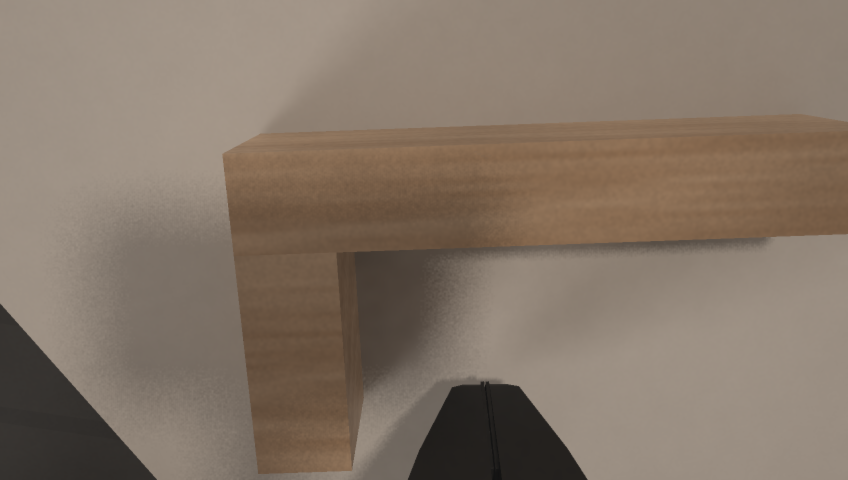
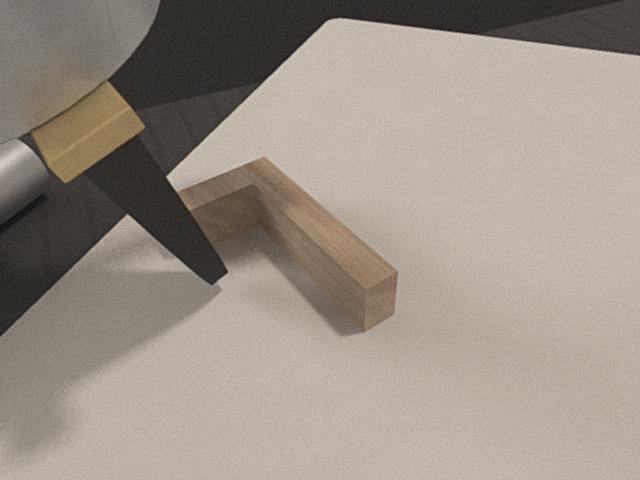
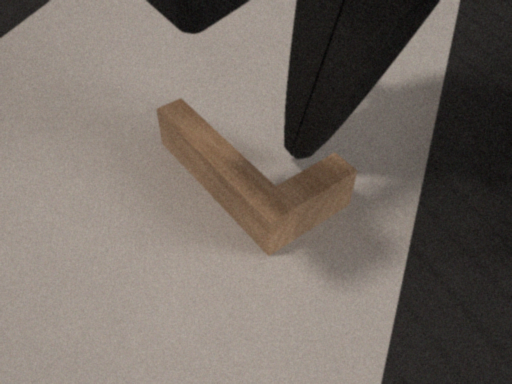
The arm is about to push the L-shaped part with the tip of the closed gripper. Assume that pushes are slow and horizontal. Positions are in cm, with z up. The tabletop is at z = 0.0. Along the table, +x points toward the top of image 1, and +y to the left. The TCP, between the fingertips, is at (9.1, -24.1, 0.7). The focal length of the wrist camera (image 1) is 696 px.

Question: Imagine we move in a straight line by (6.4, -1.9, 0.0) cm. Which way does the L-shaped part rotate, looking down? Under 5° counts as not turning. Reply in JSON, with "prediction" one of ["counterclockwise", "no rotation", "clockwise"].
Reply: {"prediction": "counterclockwise"}
